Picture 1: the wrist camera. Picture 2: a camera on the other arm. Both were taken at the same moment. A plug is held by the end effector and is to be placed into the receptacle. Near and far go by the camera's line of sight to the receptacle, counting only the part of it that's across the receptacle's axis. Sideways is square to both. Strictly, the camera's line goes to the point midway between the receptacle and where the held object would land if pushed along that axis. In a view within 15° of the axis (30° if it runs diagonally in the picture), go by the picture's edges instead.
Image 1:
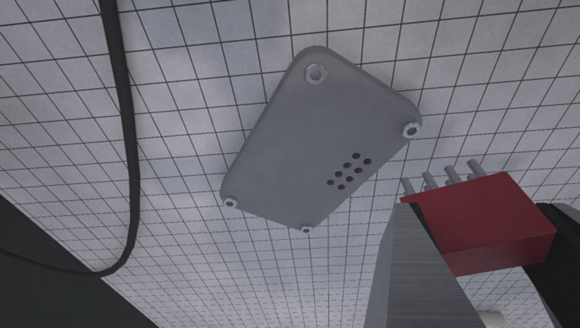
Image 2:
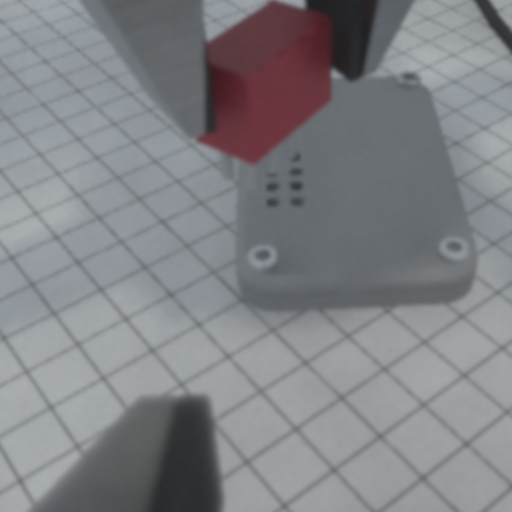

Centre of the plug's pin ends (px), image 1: (437, 178)
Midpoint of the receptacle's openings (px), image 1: (348, 172)
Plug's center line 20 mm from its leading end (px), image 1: (479, 250)
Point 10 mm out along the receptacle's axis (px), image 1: (353, 193)
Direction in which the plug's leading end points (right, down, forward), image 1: [0.00, -0.66, 0.75]
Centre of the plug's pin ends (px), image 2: (268, 157)
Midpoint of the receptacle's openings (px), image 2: (284, 178)
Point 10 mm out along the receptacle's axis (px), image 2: (282, 139)
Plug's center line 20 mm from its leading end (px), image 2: (261, 47)
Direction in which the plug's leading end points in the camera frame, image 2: [0.01, 0.70, 0.72]
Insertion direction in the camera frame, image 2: [0.01, 0.70, 0.72]
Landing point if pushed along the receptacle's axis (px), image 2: (275, 263)
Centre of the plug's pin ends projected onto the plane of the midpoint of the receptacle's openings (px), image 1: (406, 123)

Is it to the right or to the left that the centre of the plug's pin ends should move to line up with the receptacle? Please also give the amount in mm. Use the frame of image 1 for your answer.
Left, 23.1 mm

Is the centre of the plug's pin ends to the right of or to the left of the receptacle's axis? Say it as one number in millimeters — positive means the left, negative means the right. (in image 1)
-23.1

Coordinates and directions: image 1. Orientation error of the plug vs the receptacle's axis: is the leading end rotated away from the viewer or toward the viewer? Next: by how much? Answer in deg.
0°

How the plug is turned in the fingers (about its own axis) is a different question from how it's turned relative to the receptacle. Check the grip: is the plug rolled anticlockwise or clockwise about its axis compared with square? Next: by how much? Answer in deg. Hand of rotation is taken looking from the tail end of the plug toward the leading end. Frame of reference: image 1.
Anticlockwise, 23°

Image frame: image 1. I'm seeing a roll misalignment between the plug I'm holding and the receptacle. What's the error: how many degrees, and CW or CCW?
37° CW

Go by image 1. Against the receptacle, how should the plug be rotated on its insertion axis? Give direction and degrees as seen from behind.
Anticlockwise 37°

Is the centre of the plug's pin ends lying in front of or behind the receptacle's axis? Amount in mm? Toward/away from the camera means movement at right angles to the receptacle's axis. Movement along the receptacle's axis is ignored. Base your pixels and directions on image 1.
In front, 12.3 mm

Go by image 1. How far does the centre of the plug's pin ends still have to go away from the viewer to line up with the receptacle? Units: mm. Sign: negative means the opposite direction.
12.3

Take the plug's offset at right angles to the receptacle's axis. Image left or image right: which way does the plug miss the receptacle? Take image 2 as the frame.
Image left
